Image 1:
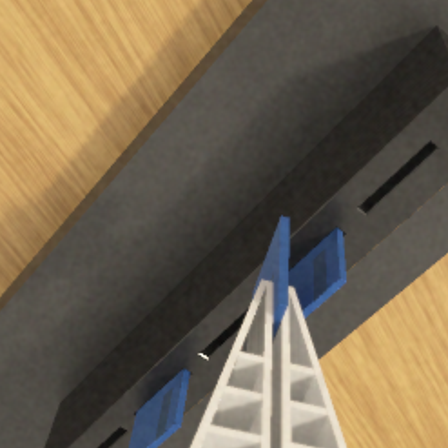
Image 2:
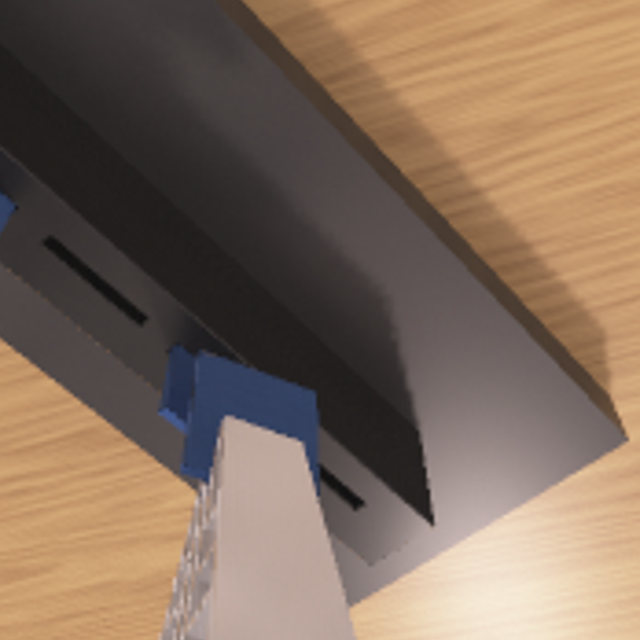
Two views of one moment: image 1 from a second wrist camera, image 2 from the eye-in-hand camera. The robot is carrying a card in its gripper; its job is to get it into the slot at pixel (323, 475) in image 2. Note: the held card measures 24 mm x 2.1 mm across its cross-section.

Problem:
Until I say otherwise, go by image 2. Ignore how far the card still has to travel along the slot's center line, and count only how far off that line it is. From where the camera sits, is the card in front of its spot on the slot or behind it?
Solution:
in front

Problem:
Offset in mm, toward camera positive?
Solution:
32.3 mm

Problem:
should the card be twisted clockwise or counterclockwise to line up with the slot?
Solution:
clockwise

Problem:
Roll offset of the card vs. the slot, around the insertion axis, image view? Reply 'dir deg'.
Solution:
ccw 23.0

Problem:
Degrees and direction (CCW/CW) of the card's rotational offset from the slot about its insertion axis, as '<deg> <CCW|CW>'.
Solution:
23.0 CCW

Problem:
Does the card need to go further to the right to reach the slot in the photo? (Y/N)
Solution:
Y

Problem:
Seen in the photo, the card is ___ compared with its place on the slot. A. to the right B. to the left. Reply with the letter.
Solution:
B
